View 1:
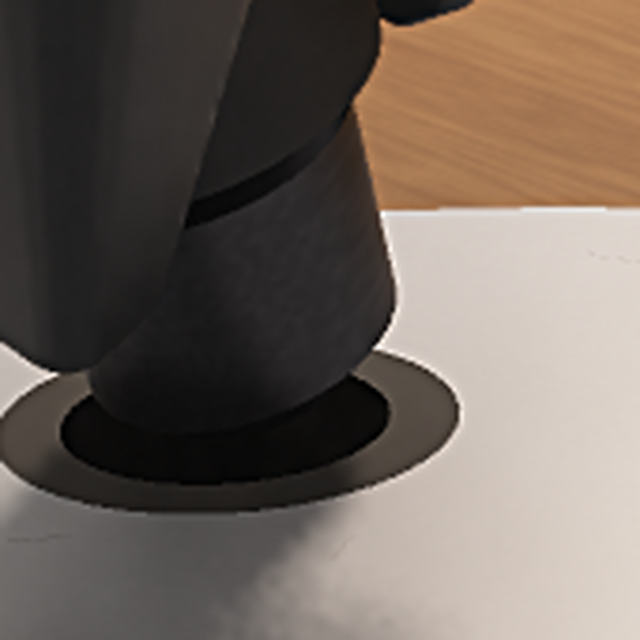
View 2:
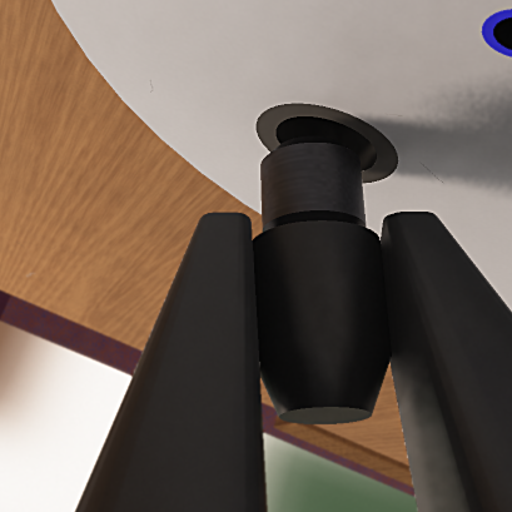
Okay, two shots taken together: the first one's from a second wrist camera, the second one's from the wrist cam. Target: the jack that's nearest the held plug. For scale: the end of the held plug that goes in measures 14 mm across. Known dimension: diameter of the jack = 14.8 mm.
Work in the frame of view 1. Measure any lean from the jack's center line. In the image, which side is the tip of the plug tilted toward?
Right

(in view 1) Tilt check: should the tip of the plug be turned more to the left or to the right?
left

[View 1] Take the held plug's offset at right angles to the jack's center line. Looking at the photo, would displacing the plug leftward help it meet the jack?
Yes

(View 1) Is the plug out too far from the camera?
Yes

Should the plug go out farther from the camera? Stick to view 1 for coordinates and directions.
No

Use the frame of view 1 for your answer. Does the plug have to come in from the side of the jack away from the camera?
Yes

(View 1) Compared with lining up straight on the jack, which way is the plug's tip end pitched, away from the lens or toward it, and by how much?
Away from the lens, 14.1°

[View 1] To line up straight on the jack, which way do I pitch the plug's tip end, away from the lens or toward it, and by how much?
Toward the lens, 14.1°
